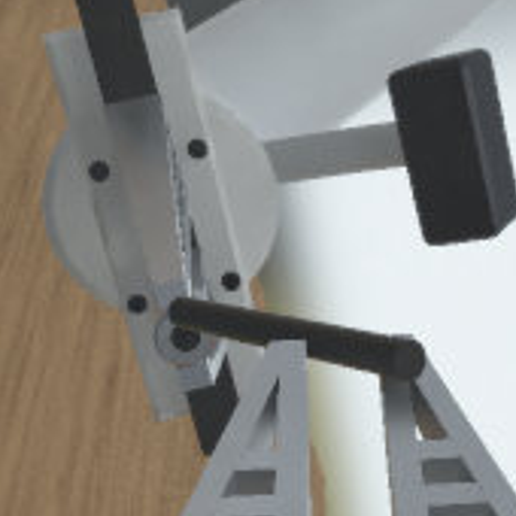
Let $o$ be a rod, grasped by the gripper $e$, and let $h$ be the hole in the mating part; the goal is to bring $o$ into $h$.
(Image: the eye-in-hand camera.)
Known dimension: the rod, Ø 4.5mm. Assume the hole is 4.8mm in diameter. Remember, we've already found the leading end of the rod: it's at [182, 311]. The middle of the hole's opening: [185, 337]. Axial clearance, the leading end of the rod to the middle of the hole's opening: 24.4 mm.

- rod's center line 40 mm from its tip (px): [355, 348]
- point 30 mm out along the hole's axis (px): [190, 381]
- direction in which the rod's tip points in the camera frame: [-0.64, -0.14, 0.76]
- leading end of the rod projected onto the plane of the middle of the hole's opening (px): [179, 284]
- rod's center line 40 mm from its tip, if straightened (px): [190, 380]

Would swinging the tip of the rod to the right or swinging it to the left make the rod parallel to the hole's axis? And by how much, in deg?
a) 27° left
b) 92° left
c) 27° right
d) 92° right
c

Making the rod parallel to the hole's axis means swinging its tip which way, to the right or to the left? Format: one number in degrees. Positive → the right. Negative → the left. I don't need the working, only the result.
27

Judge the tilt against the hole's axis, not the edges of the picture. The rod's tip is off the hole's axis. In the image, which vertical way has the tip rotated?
Down

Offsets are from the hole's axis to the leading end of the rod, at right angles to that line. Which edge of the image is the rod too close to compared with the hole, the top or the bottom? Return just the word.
top
